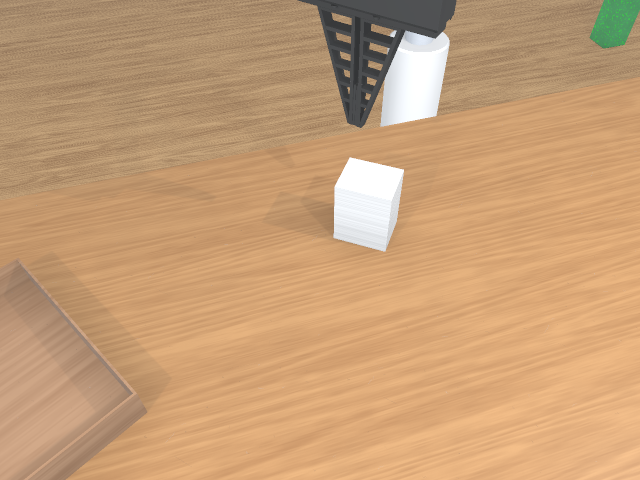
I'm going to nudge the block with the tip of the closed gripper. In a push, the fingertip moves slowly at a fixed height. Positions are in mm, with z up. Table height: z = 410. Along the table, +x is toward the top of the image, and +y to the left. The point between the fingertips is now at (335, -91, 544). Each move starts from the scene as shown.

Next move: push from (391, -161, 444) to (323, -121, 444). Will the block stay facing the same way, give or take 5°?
No

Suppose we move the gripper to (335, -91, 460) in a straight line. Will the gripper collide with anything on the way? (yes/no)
yes

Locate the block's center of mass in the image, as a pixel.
(367, 205)

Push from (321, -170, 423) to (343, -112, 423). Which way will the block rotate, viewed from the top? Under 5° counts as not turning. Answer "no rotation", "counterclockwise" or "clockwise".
counterclockwise

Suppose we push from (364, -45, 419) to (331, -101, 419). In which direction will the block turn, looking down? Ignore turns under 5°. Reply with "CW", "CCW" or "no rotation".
CCW

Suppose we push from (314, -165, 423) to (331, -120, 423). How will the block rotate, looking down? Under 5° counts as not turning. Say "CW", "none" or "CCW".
none

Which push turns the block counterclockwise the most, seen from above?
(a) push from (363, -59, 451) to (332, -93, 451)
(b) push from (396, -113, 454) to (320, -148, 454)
(a)

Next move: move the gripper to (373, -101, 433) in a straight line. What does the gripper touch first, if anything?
The block

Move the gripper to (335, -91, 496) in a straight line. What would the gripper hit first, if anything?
Nothing

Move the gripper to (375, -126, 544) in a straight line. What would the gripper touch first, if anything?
Nothing
